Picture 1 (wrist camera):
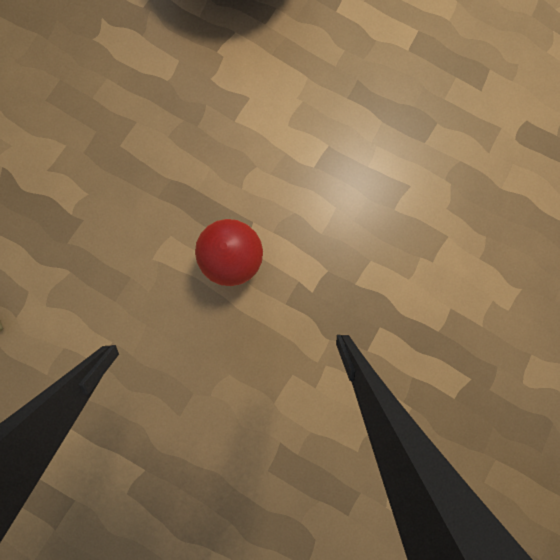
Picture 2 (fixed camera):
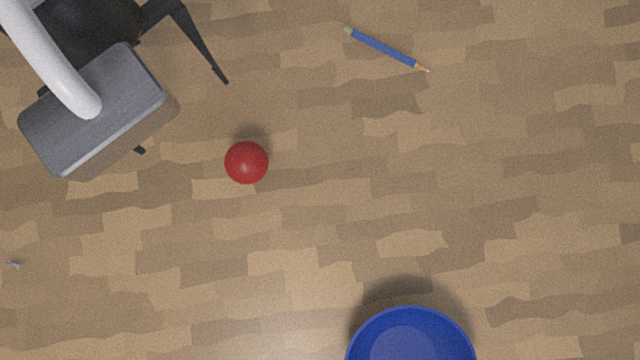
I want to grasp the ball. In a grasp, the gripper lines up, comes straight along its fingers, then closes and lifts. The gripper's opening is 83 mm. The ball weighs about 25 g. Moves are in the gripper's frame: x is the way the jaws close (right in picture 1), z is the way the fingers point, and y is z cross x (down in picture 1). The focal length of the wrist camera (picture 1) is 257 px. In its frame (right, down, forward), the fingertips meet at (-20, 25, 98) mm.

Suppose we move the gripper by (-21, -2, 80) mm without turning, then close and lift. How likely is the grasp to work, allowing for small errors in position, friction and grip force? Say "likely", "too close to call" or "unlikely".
too close to call

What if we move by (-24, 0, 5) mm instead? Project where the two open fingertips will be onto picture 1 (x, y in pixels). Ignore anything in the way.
(62, 344) and (274, 334)

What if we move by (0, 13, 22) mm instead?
(149, 340) and (323, 332)

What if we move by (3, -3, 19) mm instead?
(146, 314) and (333, 306)

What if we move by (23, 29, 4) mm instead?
(193, 393) and (379, 383)
